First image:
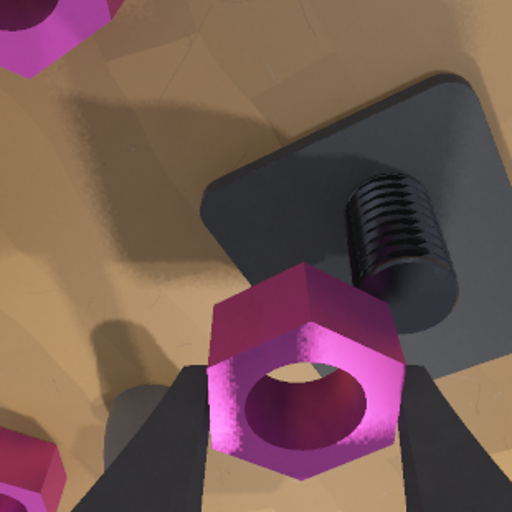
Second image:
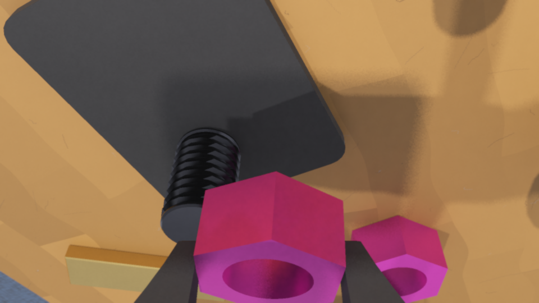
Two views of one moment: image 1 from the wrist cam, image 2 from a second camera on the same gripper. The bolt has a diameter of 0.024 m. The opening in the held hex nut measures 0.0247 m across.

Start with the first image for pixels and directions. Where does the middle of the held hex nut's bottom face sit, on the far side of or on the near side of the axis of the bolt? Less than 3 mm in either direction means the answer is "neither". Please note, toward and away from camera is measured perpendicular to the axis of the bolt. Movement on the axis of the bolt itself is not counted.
far side
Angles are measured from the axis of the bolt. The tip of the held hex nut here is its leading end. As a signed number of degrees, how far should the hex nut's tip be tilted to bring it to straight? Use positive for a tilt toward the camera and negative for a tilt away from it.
+5.9°
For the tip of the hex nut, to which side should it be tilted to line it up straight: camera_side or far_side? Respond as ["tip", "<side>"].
["tip", "camera_side"]
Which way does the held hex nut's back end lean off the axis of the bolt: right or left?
right
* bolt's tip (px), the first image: (407, 299)
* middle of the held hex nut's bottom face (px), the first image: (299, 342)
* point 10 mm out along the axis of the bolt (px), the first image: (415, 332)
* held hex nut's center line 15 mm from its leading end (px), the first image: (304, 389)
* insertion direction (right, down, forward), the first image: [-0.02, -0.61, 0.79]
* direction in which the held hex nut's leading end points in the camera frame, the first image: [-0.06, -0.52, 0.85]
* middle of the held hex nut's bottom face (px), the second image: (272, 215)
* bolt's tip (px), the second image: (196, 228)
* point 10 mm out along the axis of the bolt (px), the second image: (192, 255)
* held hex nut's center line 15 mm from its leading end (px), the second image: (269, 262)
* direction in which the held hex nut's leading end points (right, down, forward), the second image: [0.06, -0.77, 0.64]
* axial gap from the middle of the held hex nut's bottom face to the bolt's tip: 3 mm
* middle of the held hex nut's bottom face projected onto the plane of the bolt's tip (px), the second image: (272, 209)
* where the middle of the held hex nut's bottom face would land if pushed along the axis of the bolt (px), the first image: (299, 334)
